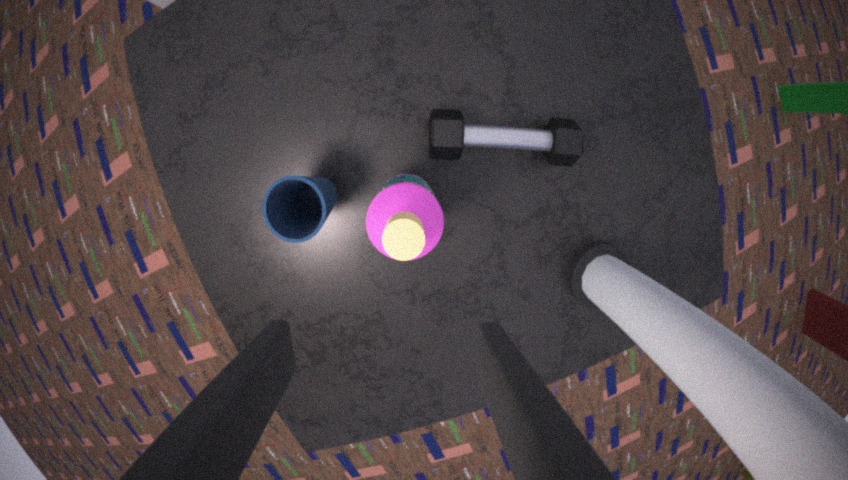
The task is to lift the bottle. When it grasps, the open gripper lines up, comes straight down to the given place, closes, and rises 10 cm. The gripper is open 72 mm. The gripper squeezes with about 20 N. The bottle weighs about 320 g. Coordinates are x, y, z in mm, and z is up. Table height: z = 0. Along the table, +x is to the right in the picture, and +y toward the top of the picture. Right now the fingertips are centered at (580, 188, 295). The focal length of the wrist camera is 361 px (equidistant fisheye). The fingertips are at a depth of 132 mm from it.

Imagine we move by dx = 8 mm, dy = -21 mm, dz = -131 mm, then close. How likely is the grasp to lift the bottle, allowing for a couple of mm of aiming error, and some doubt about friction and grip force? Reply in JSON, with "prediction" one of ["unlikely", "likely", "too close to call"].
{"prediction": "unlikely"}
